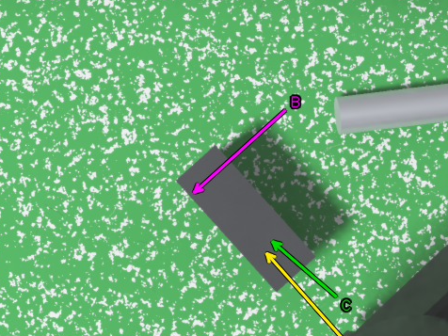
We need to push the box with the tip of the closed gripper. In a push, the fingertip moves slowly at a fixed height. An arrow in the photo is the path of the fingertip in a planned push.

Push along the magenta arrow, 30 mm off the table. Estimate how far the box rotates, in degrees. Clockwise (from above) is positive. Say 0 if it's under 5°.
-38
